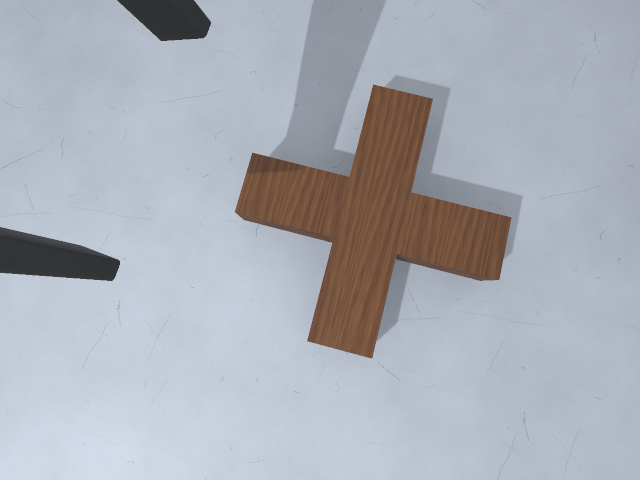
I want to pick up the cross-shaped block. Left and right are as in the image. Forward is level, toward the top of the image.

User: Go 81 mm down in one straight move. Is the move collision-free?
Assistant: No
